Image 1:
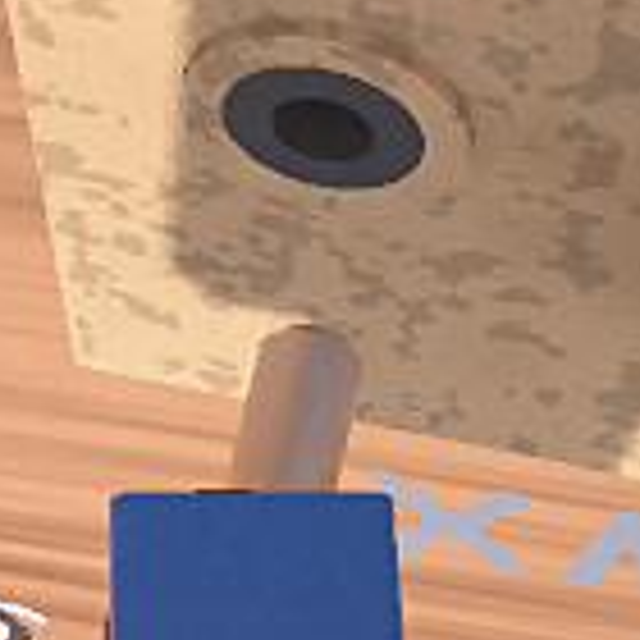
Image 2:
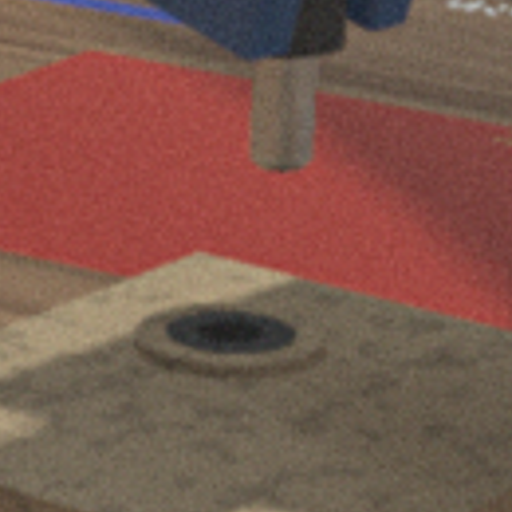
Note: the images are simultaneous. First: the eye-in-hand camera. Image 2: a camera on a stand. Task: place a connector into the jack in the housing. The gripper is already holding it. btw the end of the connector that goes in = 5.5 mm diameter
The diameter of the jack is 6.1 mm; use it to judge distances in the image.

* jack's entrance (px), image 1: (322, 129)
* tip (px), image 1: (315, 344)
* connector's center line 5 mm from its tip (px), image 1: (294, 429)
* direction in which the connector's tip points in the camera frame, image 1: [0.26, -0.90, 0.36]
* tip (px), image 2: (280, 166)
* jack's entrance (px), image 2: (231, 332)
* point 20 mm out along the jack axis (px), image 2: (238, 112)
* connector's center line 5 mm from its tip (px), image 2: (283, 110)
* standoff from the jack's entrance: 15.1 mm
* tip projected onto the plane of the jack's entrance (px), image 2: (274, 330)
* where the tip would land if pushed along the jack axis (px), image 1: (370, 108)
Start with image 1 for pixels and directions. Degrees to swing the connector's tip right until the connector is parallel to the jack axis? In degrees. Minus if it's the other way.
0
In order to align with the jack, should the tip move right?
no
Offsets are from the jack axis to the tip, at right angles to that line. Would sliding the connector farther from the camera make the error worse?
No
